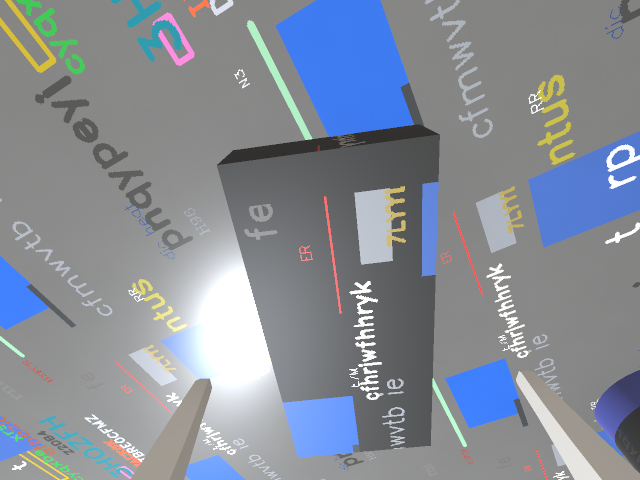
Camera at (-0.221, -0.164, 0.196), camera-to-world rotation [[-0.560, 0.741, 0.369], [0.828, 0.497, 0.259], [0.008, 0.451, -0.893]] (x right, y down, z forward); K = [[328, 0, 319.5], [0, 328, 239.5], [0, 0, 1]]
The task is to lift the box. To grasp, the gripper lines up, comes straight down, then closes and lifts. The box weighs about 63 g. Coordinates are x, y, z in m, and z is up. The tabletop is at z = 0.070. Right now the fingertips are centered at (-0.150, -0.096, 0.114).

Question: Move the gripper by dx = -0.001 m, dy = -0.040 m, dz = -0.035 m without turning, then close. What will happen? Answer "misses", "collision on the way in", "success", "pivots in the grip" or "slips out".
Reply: collision on the way in
